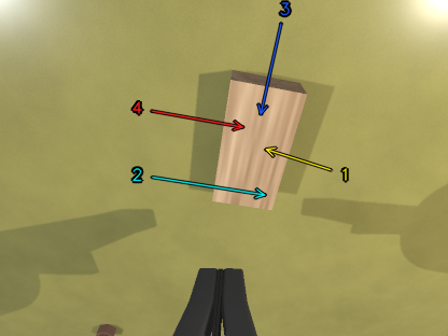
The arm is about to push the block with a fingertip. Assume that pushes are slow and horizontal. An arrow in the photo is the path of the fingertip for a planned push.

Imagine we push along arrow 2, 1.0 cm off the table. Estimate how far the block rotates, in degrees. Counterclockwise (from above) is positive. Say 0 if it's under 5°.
51
